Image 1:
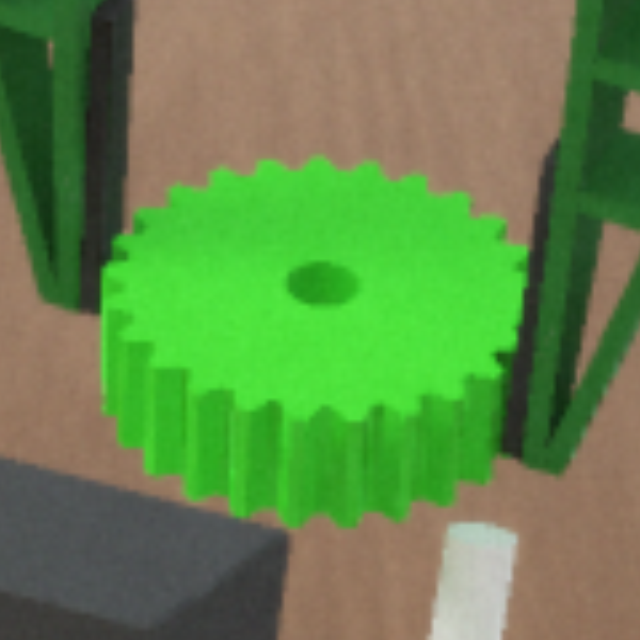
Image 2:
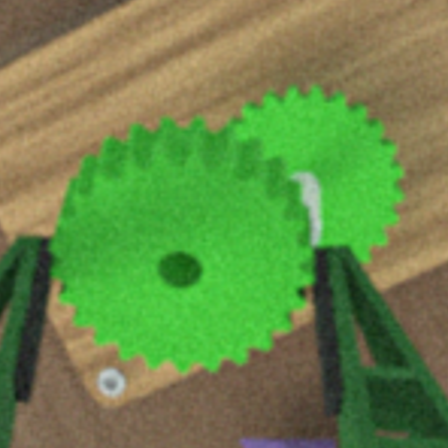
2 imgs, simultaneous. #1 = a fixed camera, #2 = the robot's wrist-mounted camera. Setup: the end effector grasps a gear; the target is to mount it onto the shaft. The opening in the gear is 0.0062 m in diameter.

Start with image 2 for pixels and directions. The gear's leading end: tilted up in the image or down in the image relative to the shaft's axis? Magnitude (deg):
20.6° up
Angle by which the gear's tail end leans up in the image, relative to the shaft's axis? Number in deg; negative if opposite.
-20.6
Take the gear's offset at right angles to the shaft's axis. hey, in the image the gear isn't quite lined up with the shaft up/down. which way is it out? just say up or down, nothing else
up
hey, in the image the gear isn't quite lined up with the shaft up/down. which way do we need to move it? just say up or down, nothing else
down
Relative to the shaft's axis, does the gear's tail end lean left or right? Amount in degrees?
2.3° right
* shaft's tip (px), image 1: [482, 535]
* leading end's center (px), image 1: [316, 391]
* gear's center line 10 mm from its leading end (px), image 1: [322, 293]
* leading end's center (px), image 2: [185, 227]
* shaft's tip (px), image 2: [300, 232]
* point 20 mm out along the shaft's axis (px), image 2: [299, 263]
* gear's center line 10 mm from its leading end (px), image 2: [180, 266]
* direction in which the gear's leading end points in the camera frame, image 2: [0.10, -0.54, 0.84]
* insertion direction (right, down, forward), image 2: [0.15, -0.21, 0.97]
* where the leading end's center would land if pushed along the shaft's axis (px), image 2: [190, 216]
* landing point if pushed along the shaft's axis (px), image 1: [303, 485]
